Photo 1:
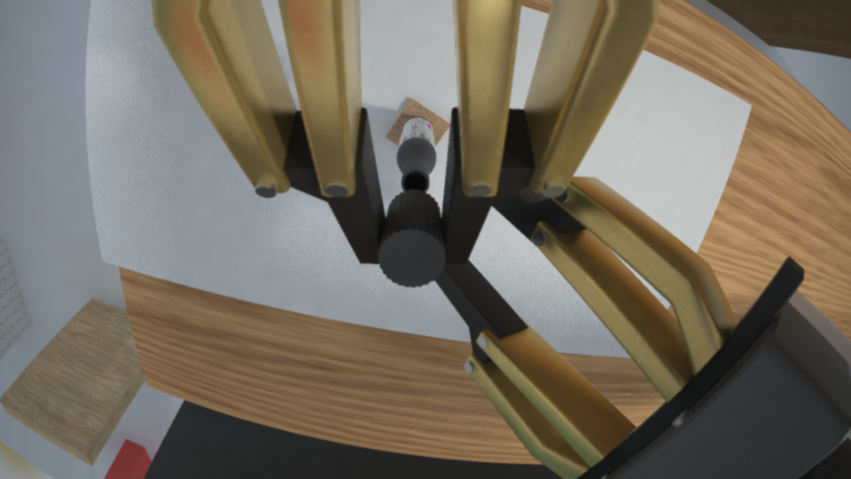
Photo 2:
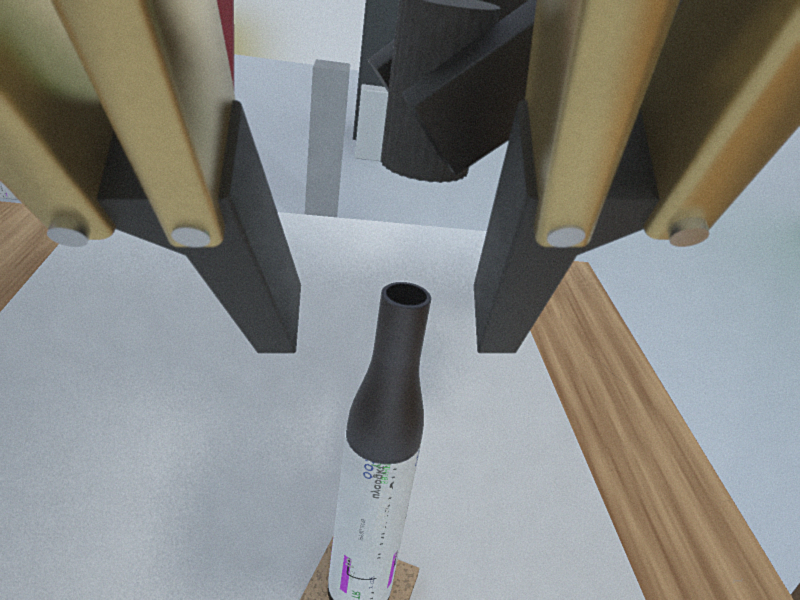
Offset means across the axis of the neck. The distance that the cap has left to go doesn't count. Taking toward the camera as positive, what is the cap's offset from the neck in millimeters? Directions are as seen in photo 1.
-0.6 mm
